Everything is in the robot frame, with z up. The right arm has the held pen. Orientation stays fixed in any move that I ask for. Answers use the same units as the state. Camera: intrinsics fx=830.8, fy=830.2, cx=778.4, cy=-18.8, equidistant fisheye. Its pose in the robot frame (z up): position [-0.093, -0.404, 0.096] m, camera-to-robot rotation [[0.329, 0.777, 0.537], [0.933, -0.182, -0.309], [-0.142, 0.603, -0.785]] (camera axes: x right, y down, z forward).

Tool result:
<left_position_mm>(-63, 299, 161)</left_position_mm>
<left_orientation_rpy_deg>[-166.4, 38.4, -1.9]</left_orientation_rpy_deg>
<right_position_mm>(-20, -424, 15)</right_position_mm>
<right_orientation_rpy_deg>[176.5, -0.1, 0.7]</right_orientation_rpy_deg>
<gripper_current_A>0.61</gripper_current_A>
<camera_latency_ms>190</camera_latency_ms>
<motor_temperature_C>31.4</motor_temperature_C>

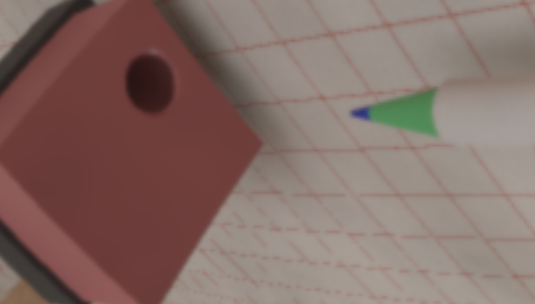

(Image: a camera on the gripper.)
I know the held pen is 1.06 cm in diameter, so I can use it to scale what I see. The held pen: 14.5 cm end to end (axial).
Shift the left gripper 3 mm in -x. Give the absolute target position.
(-66, 299, 161)
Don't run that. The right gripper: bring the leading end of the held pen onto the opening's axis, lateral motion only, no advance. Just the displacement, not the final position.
(-15, 0, 1)
